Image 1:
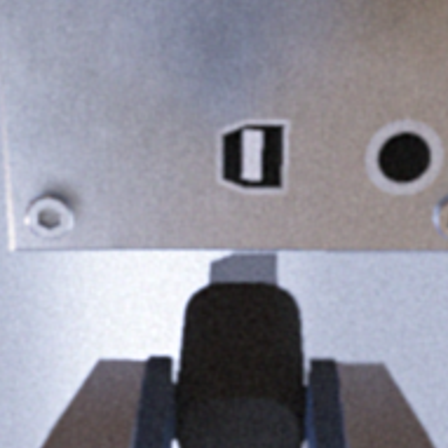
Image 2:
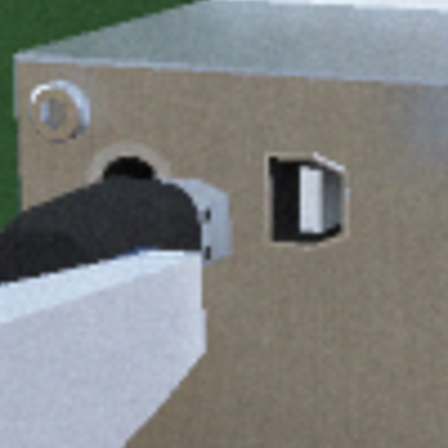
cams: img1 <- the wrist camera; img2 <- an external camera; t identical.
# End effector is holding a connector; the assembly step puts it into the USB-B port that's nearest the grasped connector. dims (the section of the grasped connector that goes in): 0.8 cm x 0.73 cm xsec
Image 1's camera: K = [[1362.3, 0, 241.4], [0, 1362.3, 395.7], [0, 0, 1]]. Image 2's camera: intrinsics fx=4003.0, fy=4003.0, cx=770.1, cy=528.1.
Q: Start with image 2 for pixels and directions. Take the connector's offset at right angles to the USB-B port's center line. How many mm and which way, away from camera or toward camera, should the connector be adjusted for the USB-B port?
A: 3.4 mm away from the camera.

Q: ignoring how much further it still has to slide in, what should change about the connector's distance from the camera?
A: make it farther

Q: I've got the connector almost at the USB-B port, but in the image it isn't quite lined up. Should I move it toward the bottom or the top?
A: bottom

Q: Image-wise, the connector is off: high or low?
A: High

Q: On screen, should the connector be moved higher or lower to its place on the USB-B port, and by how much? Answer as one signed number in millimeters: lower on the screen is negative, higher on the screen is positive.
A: -2.4 mm

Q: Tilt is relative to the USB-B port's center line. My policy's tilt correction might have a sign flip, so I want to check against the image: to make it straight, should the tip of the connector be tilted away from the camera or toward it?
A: The tip should be tilted toward the camera.
